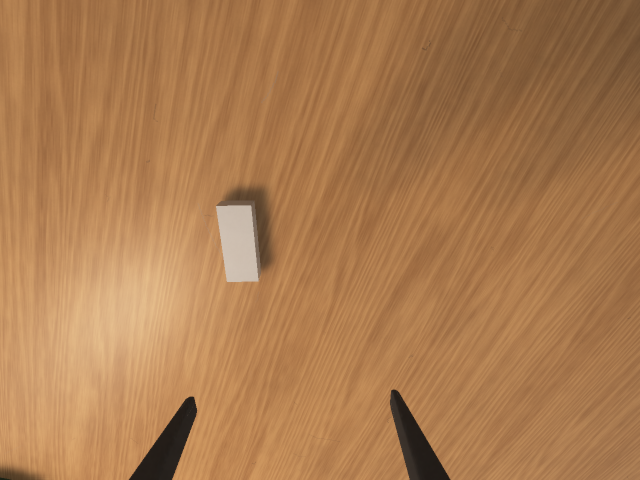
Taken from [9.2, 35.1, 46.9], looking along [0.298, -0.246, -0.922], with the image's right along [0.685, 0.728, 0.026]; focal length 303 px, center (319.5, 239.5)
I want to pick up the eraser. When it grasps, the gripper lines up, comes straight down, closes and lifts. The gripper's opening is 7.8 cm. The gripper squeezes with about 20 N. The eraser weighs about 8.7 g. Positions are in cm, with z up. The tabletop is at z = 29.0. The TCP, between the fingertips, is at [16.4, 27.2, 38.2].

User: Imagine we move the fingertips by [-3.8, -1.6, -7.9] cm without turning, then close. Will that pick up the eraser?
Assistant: No.

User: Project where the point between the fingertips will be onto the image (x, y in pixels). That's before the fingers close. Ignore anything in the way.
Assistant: [239, 270]

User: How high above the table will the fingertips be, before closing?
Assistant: 1.3 cm

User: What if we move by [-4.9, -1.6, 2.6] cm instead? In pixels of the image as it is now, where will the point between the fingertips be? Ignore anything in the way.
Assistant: [128, 420]

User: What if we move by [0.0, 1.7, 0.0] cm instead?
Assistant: [324, 378]

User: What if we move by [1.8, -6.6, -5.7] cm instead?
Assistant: [246, 389]
